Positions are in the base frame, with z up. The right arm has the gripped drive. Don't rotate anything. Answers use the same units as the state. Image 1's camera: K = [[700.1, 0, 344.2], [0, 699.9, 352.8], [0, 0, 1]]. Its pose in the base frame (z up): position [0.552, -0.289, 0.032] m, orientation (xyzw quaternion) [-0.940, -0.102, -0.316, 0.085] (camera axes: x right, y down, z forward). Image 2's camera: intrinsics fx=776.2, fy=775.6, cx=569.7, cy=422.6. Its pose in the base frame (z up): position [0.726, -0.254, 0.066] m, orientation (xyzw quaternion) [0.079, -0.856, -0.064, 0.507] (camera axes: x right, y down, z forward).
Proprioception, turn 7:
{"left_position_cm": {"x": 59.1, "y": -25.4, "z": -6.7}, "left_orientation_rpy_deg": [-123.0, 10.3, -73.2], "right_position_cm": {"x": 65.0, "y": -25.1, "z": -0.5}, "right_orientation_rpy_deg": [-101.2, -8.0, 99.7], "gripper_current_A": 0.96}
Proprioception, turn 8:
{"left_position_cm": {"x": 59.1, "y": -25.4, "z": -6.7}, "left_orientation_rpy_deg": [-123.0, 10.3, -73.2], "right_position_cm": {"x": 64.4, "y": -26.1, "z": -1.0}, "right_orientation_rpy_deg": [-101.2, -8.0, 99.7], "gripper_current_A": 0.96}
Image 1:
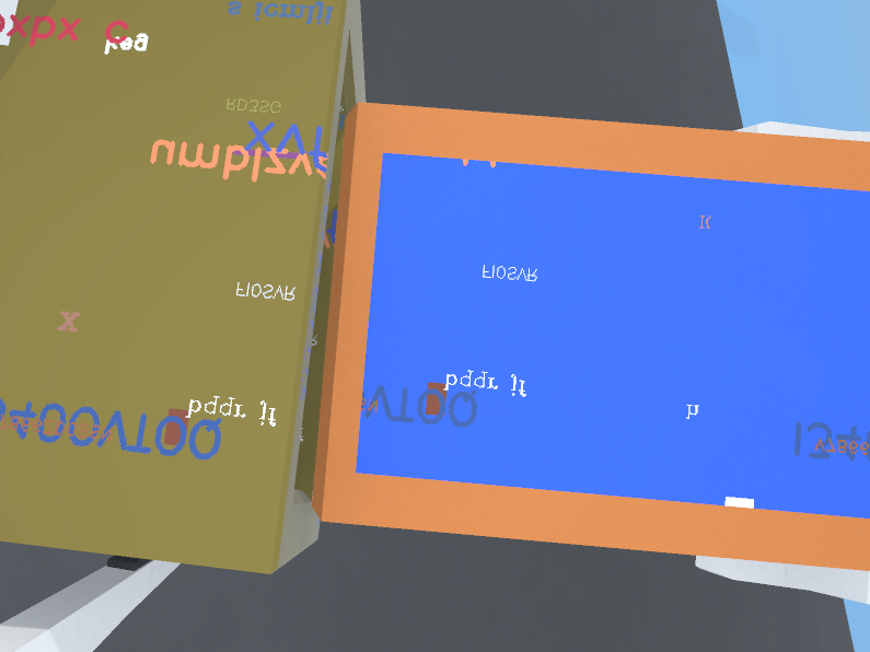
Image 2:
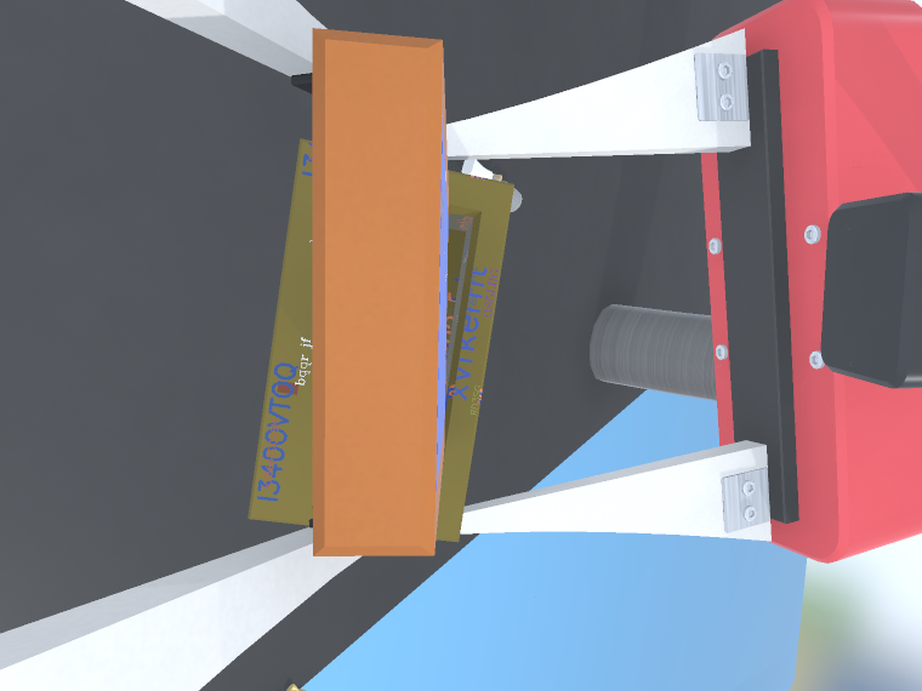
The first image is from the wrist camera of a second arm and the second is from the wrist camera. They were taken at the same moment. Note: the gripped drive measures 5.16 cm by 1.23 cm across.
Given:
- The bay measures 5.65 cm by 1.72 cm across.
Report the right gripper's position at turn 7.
{"x": 65.0, "y": -25.1, "z": -0.5}
